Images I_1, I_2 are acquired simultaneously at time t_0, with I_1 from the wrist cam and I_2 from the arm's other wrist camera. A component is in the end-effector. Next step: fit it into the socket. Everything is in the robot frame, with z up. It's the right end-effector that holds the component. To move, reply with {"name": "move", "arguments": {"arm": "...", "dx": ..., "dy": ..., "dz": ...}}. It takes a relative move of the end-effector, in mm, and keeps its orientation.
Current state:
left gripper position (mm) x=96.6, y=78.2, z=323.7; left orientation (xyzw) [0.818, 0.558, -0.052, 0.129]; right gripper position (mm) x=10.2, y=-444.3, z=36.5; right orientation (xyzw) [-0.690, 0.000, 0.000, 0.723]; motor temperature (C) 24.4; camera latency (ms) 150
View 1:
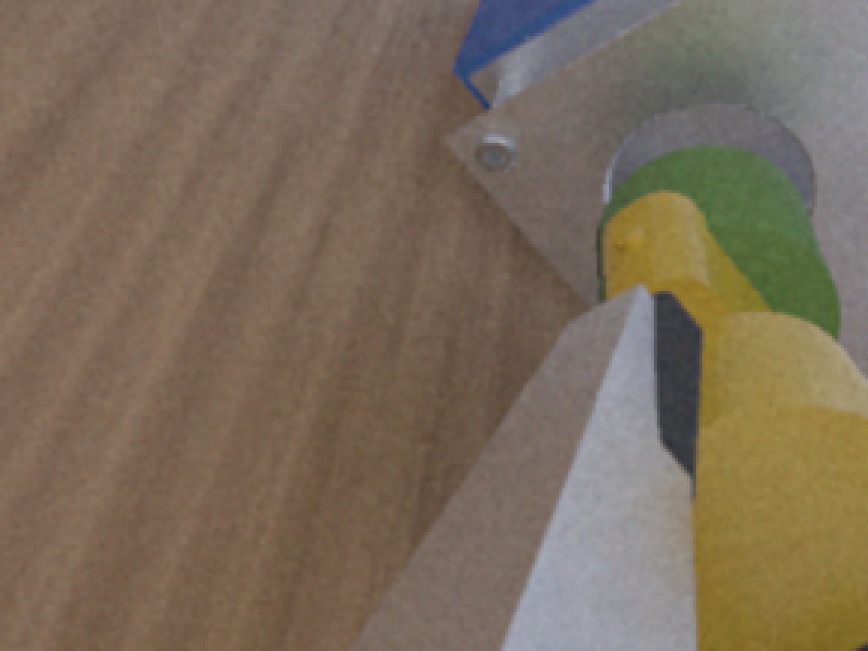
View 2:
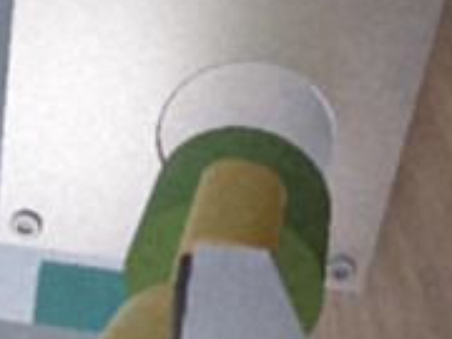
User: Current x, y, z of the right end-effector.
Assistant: x=10.2, y=-444.3, z=36.5
